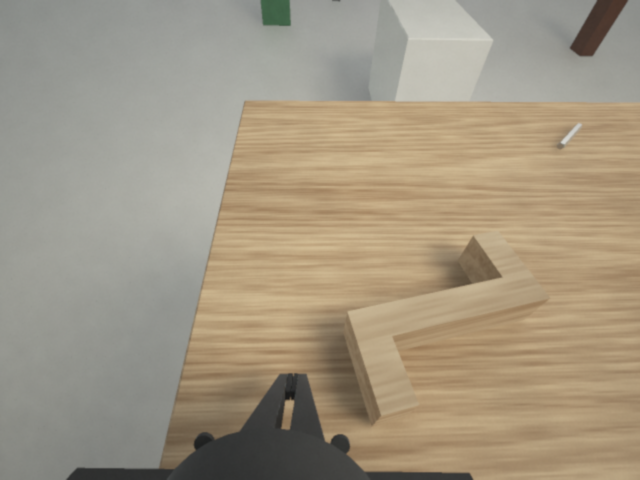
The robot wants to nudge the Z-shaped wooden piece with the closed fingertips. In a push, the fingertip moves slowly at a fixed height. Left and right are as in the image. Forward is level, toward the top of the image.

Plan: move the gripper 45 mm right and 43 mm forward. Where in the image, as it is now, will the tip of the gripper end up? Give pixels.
[375, 300]

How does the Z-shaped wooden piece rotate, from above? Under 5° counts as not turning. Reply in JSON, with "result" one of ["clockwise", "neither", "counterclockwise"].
{"result": "clockwise"}
